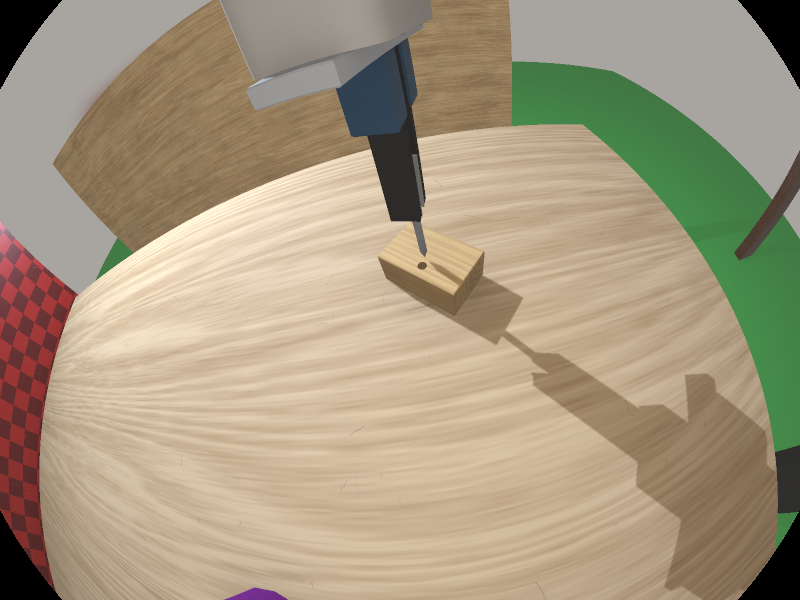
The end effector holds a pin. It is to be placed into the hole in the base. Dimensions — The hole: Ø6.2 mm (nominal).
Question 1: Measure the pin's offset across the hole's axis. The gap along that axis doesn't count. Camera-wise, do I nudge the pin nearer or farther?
nearer

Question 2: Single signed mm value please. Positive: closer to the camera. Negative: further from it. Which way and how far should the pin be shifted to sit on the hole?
4.6

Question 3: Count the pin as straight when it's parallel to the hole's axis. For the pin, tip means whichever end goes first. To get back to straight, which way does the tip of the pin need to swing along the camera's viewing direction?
Toward the camera

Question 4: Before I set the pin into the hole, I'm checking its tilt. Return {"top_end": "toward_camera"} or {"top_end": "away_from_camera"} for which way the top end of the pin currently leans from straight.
{"top_end": "toward_camera"}

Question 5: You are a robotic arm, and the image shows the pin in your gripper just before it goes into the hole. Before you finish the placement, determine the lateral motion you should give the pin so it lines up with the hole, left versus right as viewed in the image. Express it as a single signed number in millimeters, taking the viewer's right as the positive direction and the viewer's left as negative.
-2.8 mm

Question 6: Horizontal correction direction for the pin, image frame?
left

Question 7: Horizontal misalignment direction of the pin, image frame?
right
